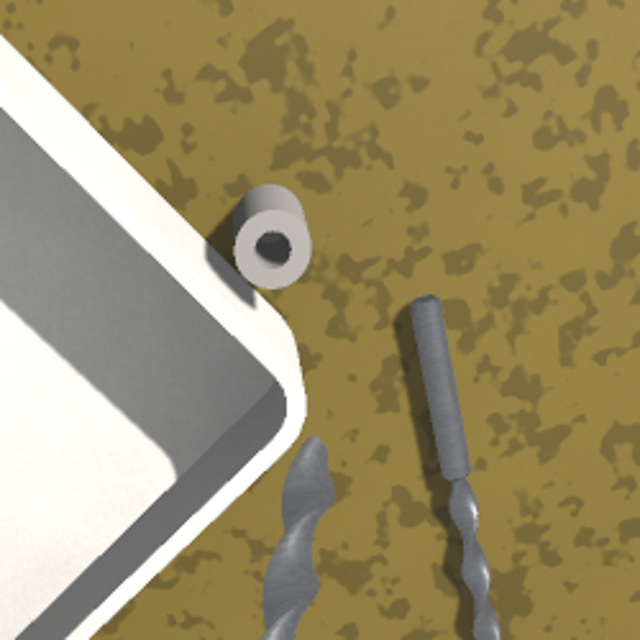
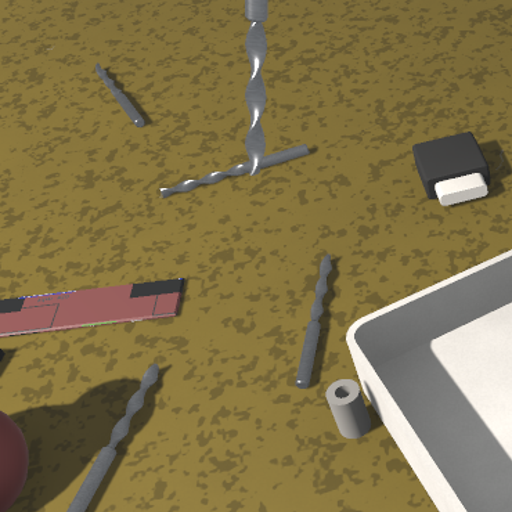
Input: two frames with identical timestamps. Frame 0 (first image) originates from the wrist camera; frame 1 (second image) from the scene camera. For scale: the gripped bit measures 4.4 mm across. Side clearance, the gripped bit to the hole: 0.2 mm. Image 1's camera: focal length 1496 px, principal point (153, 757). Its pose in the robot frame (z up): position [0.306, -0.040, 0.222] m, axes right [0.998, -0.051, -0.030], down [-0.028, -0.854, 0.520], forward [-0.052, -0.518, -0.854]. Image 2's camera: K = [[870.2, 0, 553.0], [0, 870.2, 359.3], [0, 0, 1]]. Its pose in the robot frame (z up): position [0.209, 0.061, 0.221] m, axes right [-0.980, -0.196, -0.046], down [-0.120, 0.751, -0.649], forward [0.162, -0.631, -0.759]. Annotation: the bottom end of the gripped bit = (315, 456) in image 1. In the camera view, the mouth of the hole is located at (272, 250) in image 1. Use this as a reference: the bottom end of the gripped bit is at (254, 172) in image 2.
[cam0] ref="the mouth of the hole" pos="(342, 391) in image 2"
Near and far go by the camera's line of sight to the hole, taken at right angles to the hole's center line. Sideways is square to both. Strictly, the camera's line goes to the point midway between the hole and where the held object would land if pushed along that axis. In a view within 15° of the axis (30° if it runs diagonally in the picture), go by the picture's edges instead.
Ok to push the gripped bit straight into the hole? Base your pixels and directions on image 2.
Not yet. Tilt the gripped bit's back end 19.1 deg left and 9.4 deg toward the camera, pivoting on its leading end. Shift the gripped bit 1.3 mm right and 1.1 mm away from the camera. Then slide it straight in.
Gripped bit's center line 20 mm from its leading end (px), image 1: (284, 623)
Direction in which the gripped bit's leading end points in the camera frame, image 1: [0.19, -0.76, 0.62]
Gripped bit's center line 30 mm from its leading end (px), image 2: (256, 38)
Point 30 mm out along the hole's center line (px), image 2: (317, 324)
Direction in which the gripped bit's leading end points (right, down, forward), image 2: [-0.19, 0.82, 0.54]
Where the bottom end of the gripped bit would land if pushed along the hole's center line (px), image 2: (339, 396)
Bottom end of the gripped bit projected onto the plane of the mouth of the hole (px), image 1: (276, 236)

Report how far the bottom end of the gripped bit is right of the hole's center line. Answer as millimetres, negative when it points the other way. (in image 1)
0.4
